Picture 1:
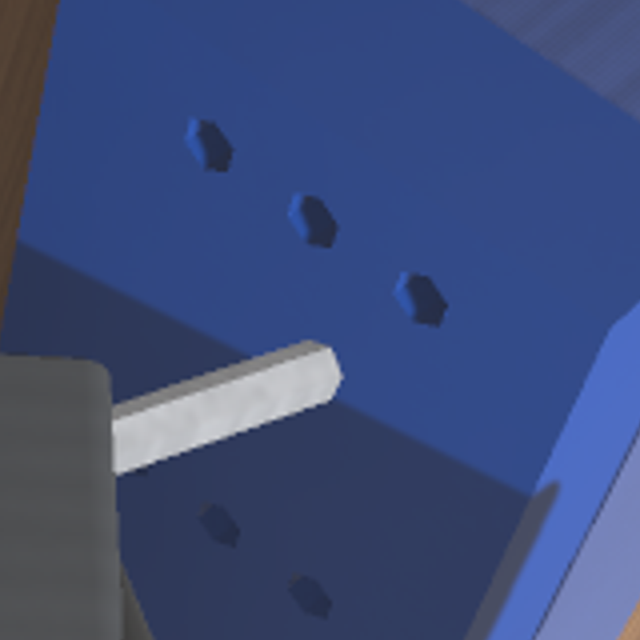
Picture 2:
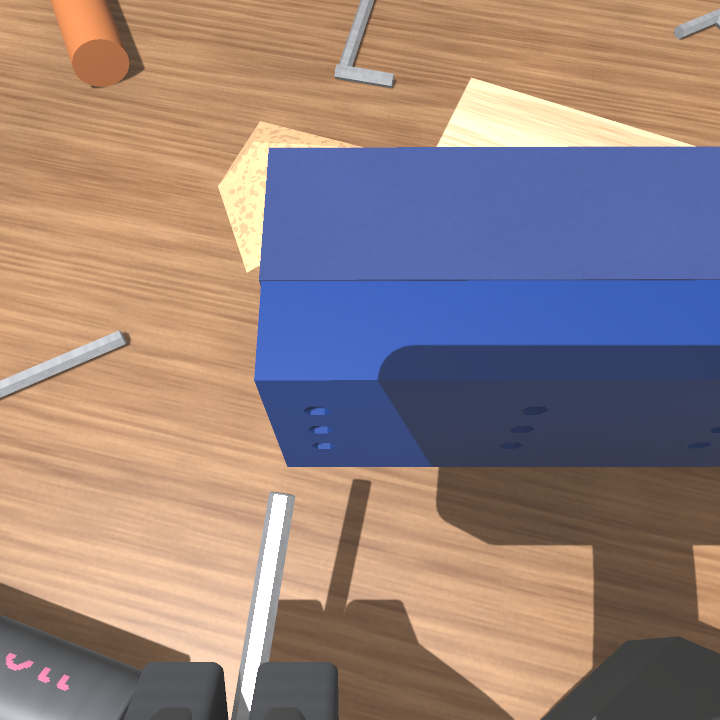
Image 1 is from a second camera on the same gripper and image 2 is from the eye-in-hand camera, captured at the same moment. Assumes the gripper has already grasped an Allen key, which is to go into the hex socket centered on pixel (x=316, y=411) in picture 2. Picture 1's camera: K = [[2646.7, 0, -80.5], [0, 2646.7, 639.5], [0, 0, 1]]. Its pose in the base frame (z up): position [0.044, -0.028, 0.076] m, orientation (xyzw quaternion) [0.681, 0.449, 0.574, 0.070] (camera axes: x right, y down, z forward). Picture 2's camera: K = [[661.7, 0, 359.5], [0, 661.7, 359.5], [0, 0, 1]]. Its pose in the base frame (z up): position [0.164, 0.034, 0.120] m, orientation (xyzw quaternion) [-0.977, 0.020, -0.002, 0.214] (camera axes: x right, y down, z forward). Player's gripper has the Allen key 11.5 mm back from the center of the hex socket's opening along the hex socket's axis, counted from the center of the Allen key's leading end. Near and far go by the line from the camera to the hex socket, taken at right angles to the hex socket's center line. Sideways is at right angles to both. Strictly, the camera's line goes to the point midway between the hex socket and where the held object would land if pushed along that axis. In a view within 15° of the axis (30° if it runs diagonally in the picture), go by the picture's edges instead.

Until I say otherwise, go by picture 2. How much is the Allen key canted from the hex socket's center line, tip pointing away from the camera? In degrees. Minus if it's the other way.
-15
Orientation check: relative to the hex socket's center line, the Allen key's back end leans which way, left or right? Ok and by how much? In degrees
7 deg left
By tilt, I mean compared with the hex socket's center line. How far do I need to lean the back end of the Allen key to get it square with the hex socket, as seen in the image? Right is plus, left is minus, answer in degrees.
7°
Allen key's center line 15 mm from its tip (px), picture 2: (262, 615)
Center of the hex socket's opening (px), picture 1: (420, 299)
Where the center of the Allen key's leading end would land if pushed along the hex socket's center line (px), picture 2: (286, 408)
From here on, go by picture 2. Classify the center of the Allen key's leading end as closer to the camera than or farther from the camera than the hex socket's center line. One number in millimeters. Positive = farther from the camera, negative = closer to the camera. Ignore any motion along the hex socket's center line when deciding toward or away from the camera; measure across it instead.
-0.5
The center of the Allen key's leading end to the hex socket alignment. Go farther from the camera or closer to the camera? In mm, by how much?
0.5 mm farther
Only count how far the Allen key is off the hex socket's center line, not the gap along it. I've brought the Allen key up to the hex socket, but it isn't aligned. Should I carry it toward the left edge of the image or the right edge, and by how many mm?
The right edge, 4.1 mm
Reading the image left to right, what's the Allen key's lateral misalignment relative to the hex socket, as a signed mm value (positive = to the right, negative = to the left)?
-4.1 mm
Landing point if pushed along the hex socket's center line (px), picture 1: (451, 261)
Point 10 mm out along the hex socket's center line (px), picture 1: (311, 391)
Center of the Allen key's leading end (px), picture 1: (323, 368)
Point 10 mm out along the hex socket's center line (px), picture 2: (314, 483)
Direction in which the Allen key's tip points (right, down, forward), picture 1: [0.82, -0.31, 0.47]
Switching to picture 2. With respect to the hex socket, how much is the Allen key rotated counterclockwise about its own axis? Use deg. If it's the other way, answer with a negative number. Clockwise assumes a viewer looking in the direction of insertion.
0
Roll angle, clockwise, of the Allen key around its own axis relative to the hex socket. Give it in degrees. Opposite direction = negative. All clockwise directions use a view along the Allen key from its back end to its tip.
0
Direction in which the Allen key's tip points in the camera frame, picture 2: [0.15, -0.97, 0.17]
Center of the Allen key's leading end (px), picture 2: (282, 493)
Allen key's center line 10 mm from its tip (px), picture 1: (177, 418)
